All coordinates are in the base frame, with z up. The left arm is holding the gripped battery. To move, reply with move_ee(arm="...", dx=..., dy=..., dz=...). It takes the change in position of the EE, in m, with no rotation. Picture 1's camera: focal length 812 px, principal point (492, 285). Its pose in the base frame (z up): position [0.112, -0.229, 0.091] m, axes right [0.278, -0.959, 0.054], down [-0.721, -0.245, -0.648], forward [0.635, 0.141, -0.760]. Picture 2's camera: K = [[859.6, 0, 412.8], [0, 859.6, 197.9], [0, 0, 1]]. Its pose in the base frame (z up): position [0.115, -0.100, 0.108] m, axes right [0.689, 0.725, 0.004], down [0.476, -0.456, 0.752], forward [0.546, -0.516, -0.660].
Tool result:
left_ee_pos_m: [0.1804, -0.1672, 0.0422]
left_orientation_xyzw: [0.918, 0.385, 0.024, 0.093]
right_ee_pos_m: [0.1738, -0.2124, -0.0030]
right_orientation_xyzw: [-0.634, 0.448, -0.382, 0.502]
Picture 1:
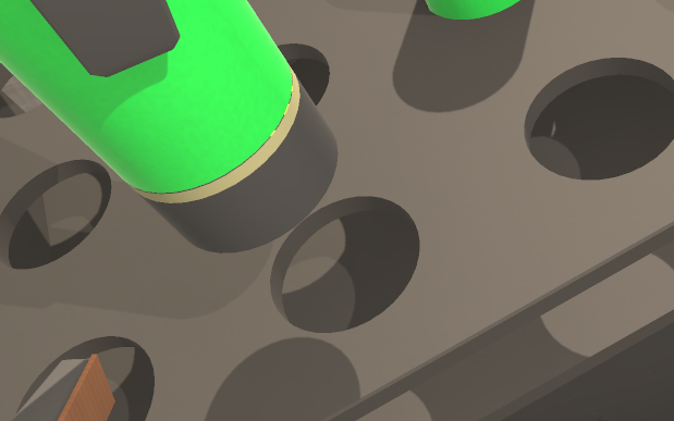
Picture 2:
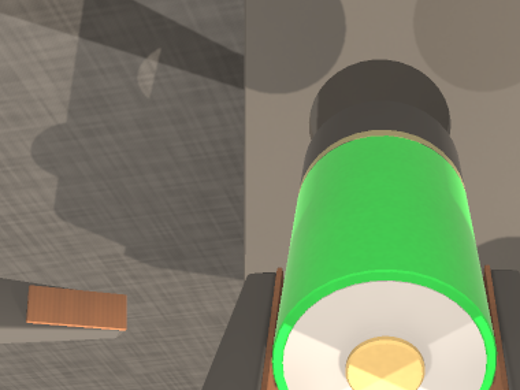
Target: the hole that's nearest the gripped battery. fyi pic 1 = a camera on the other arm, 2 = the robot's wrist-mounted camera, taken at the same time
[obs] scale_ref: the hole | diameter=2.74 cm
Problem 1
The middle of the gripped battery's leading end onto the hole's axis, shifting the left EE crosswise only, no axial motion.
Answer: move_ee(arm="left", dx=0.0016, dy=-0.0018, dz=0.0009)
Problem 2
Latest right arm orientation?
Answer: [-0.634, 0.448, -0.382, 0.502]
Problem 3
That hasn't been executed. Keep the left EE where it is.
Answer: move_ee(arm="left", dx=0.0000, dy=0.0000, dz=0.0000)
